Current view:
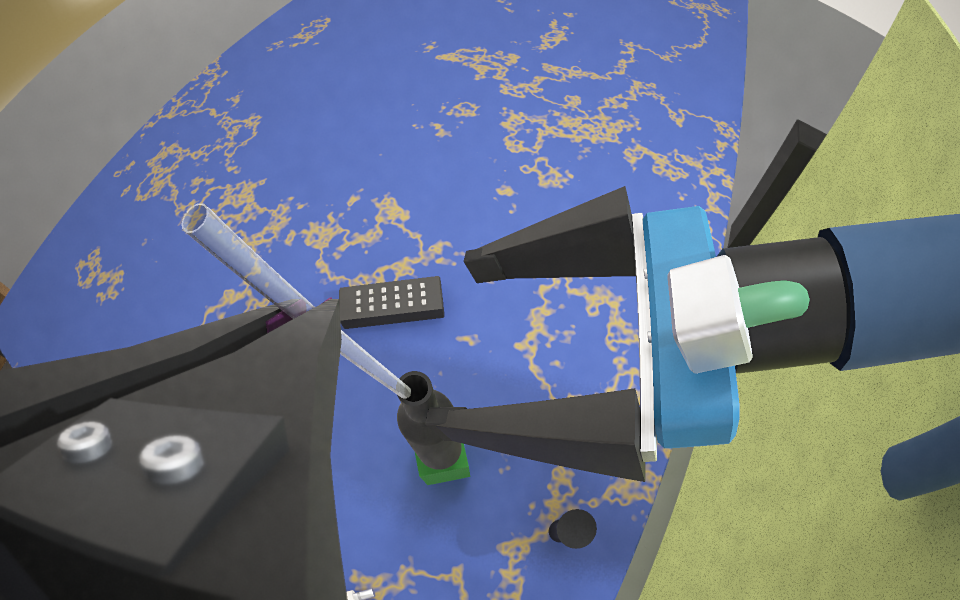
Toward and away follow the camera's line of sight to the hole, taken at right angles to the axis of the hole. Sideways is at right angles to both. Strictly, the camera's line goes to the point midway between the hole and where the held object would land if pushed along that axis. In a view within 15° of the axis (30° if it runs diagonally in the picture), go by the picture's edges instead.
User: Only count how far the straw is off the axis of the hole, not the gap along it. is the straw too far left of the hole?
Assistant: yes
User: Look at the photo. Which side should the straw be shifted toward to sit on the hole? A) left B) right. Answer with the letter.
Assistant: B
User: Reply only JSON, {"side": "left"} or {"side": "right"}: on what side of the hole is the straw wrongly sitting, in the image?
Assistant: {"side": "left"}
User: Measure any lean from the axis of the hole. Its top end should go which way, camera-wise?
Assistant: Away from the camera.
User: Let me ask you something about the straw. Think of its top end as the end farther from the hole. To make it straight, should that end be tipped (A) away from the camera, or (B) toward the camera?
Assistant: A
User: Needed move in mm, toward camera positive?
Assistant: -0.9 mm
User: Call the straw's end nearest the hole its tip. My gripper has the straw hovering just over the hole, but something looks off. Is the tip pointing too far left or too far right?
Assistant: Too far right.
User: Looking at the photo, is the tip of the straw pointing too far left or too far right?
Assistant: It's pointing too far right.
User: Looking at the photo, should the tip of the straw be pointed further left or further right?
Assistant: It should be pointed further left.
